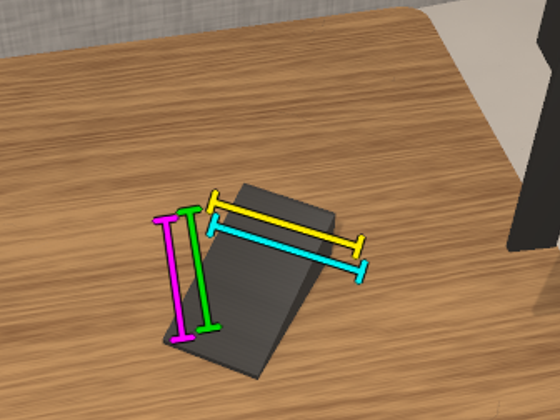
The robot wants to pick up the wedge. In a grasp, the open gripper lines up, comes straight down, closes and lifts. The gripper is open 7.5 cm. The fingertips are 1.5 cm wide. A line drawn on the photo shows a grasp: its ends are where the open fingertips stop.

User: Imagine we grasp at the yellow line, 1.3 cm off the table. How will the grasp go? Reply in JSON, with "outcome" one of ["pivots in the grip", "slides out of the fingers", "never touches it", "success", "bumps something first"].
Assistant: {"outcome": "success"}
